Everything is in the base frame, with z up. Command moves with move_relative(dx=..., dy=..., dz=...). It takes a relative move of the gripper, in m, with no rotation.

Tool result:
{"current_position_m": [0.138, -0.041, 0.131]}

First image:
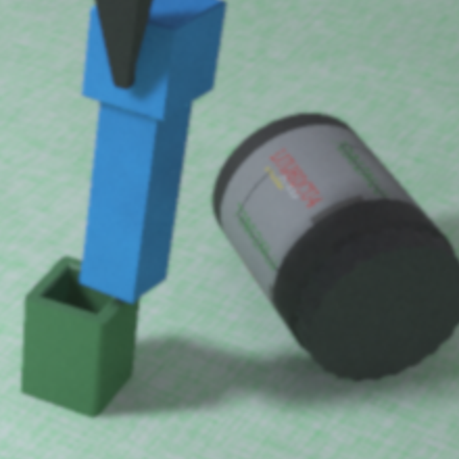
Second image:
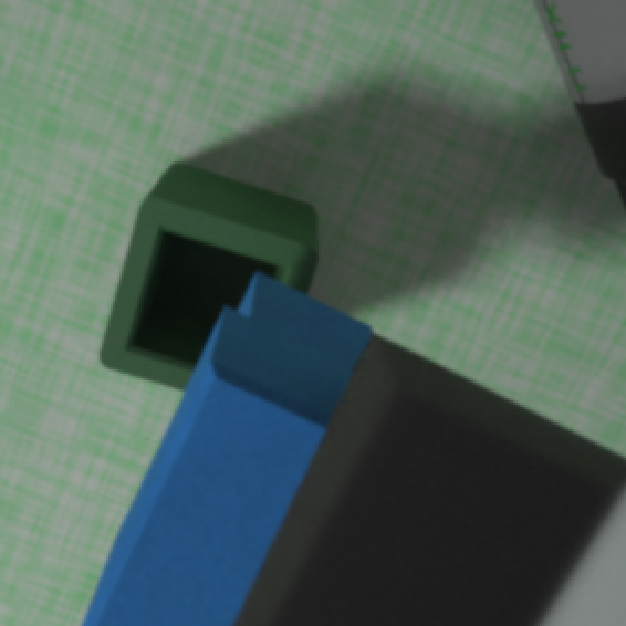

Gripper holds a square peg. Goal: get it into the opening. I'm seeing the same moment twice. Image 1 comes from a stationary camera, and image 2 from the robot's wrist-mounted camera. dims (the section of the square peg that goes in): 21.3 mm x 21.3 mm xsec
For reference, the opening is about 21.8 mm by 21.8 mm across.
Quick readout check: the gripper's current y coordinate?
-0.041
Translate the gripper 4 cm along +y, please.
move_relative(dx=0.000, dy=0.040, dz=0.000)
